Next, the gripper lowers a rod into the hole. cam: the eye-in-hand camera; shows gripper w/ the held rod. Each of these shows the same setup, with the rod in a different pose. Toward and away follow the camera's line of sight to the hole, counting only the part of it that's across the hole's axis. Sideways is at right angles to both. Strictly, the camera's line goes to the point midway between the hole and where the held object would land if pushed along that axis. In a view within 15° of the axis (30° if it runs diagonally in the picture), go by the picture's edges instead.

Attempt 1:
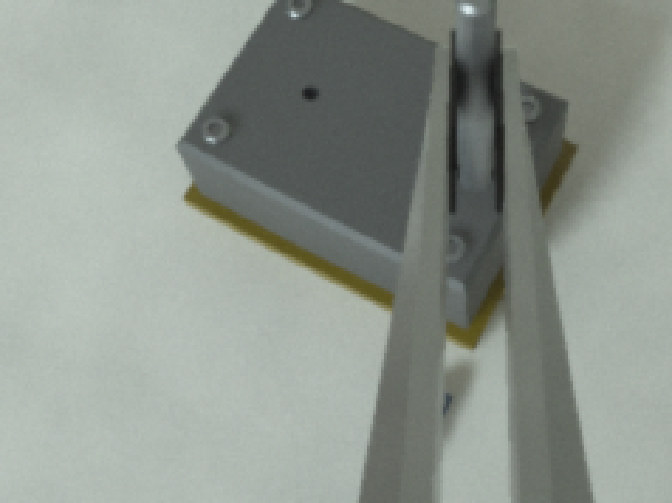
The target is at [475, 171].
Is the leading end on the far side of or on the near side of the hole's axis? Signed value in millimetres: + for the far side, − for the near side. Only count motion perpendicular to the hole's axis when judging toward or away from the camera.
-2.0
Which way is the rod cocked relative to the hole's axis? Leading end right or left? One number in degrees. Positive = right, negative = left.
0
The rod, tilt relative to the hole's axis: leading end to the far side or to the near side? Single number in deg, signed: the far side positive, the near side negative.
0
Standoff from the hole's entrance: 1.4 mm

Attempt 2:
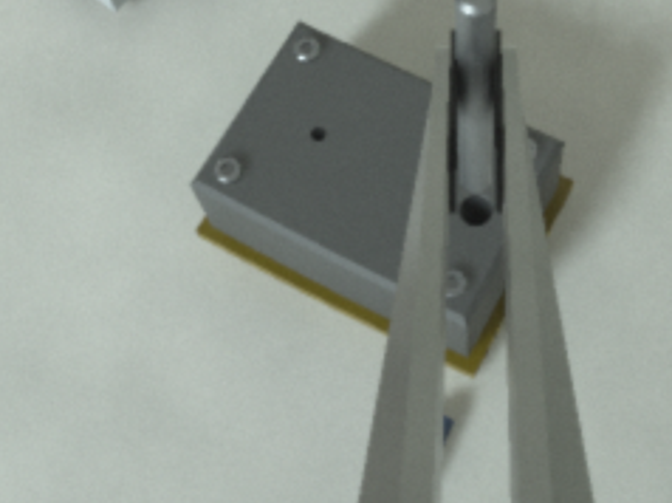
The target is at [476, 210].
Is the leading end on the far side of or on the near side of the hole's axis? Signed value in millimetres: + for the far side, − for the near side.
0.0
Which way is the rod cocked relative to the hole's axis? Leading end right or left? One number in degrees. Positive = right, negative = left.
0
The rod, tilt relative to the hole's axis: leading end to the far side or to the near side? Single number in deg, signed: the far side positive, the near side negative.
0
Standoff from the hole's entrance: 14.1 mm

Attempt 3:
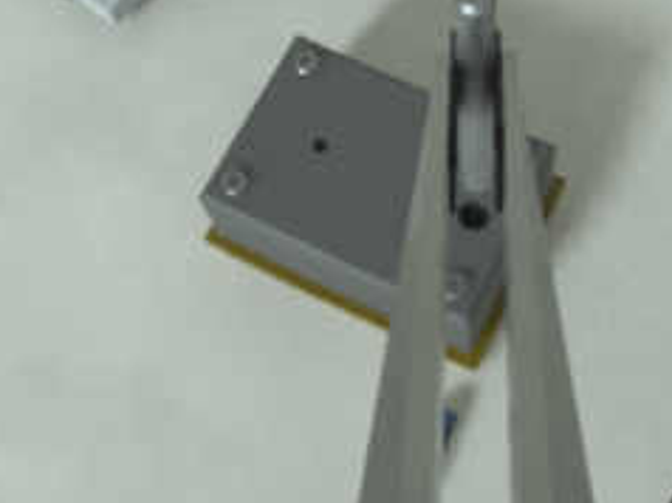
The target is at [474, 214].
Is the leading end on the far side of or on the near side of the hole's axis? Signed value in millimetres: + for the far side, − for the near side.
-1.8
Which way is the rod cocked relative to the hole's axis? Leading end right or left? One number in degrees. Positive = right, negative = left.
0
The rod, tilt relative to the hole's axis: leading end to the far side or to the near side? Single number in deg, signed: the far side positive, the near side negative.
-2
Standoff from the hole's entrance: 23.4 mm

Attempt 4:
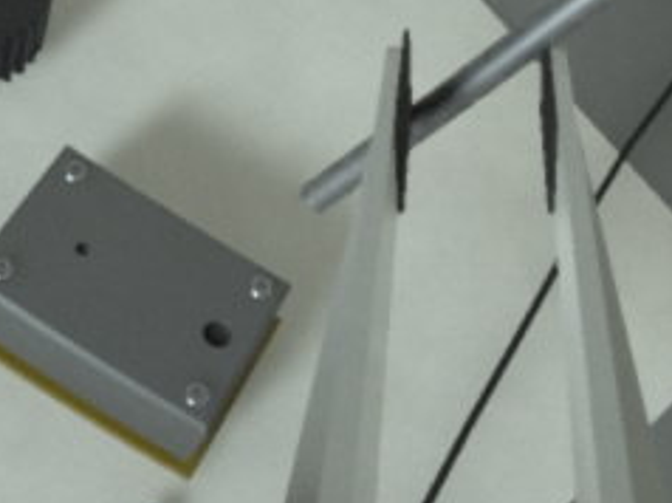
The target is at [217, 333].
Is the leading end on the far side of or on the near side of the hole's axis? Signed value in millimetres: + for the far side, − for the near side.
-3.2
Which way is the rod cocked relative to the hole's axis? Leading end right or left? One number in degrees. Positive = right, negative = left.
-18
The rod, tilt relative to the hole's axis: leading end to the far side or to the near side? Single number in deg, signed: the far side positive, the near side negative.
-18
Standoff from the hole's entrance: 67.3 mm

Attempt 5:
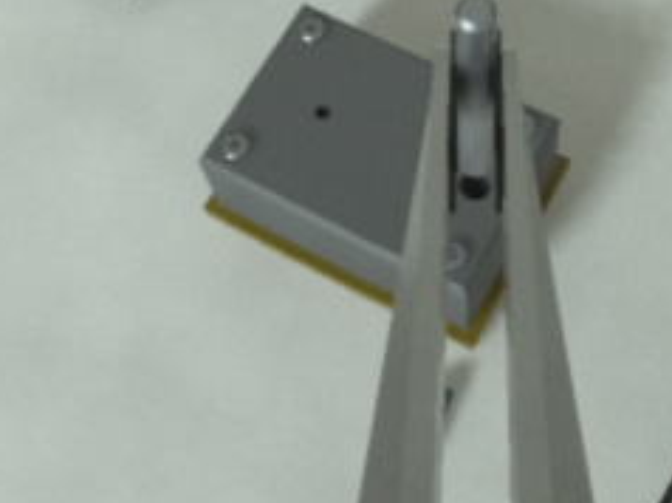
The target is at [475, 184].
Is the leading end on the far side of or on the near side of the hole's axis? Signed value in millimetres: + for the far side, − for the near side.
-3.7
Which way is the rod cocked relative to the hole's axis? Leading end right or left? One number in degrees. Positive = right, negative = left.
0
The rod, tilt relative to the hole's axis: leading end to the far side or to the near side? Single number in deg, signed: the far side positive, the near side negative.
5
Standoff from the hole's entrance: 18.7 mm

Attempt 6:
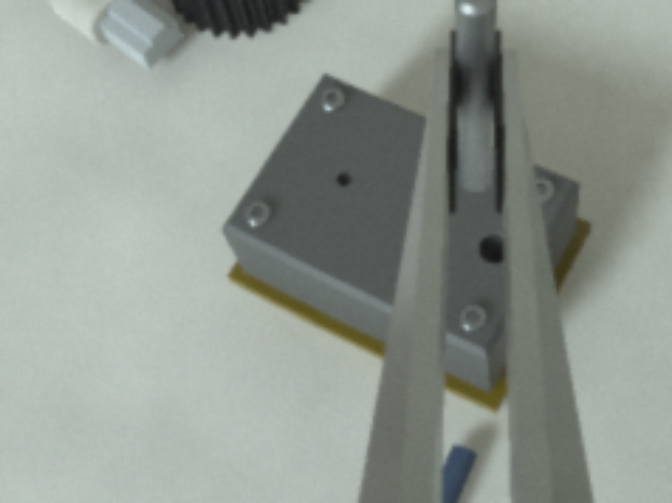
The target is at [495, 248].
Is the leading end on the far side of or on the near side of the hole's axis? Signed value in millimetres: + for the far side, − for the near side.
1.7
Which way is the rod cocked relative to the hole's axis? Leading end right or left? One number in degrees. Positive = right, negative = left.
-2
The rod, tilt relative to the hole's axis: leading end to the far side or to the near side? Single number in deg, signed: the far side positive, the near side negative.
4
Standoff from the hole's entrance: 25.7 mm

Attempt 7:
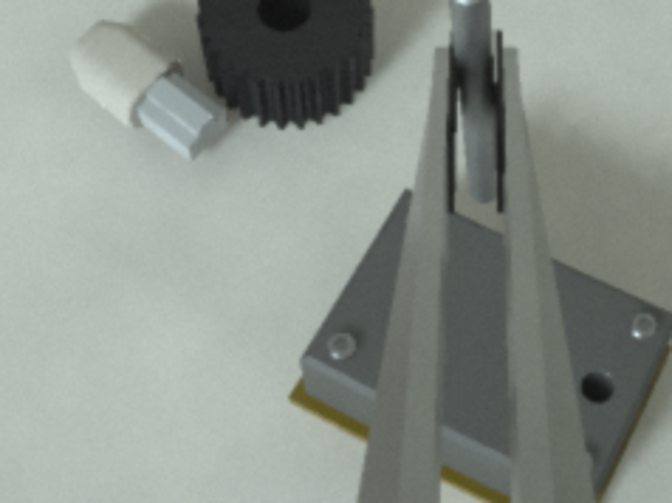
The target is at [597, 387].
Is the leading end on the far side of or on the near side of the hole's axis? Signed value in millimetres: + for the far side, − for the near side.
17.9
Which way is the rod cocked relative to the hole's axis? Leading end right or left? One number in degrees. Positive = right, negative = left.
6
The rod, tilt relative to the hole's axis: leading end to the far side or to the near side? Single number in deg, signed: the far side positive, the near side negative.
2
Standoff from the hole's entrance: 24.6 mm

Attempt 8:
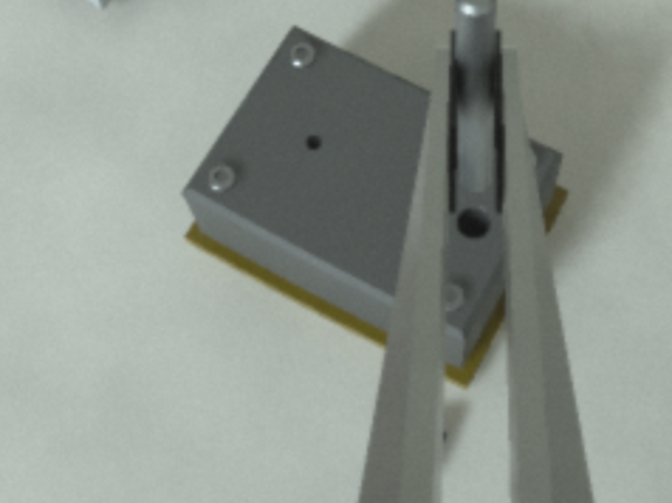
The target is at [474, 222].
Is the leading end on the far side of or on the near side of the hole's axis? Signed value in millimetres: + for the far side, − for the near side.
3.2
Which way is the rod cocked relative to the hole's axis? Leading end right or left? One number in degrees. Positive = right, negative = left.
2
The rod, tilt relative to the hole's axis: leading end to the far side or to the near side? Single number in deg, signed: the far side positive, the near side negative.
-1
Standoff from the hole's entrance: 12.1 mm
